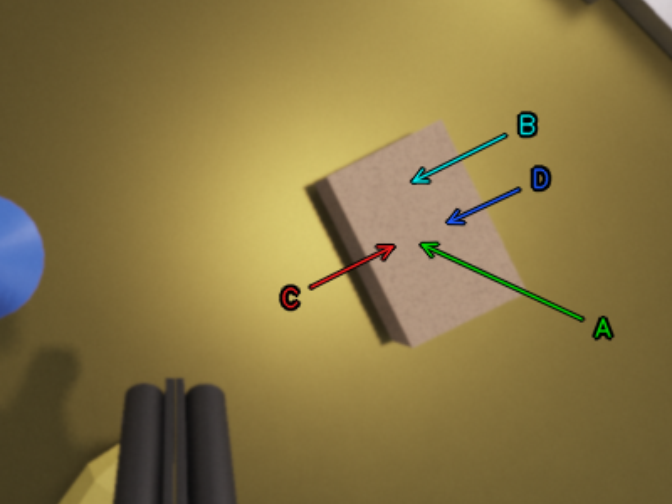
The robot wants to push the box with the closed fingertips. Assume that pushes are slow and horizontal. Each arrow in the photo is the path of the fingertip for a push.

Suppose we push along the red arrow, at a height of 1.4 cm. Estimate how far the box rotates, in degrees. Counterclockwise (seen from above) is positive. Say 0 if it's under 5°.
0
